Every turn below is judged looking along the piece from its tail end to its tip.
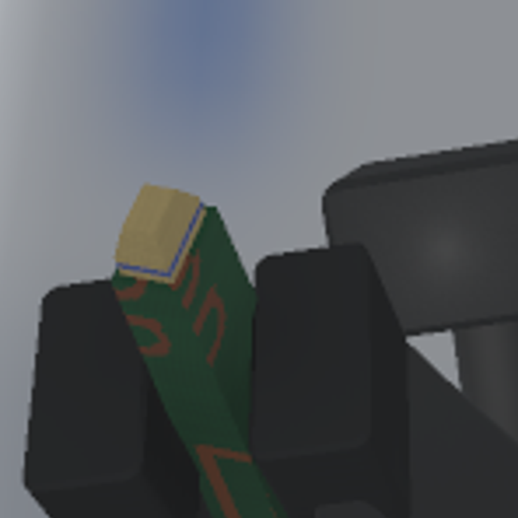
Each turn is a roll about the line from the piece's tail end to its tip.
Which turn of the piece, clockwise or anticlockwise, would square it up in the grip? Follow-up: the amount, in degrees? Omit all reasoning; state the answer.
clockwise, 19°
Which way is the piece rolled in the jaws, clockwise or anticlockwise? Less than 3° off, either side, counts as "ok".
anticlockwise
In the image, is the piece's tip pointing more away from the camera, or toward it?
toward
